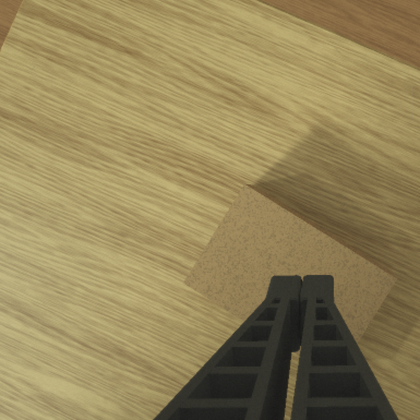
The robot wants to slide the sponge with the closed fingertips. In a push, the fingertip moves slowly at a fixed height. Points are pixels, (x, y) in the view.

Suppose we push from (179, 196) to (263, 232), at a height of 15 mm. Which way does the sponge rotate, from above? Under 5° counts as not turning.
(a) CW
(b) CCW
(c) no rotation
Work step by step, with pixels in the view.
In the view, it goes mostly right.
The center of mass is at (291, 276).
The push's line passes above the center of mass.
Pushing right, above the center of mass, turns it clockwise.
Answer: a
